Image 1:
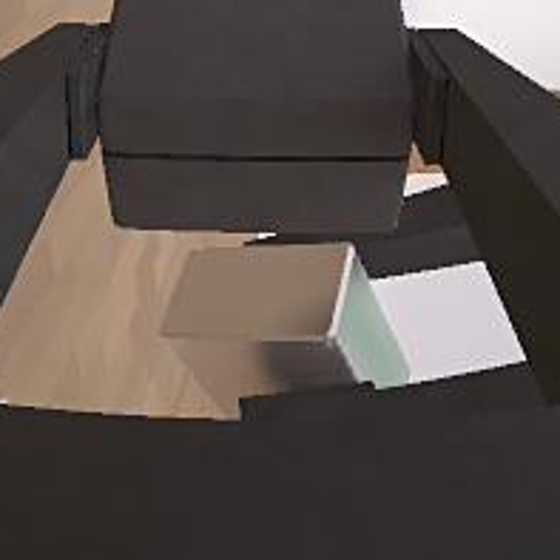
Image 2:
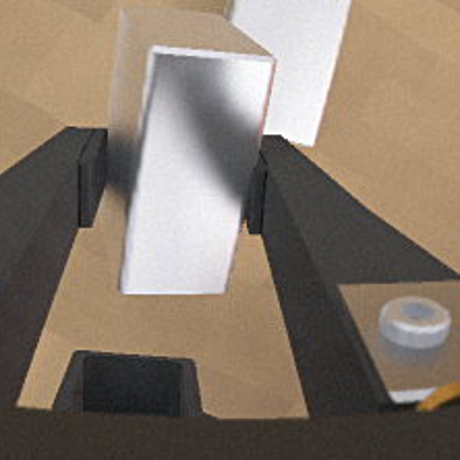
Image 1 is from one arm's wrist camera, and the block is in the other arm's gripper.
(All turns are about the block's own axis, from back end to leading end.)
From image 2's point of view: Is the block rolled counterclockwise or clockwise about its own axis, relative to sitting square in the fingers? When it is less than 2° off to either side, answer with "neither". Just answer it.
counterclockwise
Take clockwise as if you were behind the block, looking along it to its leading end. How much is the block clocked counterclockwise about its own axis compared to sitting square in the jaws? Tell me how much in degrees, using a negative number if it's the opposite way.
13
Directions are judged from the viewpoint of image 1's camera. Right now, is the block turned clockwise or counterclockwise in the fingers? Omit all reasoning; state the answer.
clockwise
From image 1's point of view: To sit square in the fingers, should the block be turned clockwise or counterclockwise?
counterclockwise
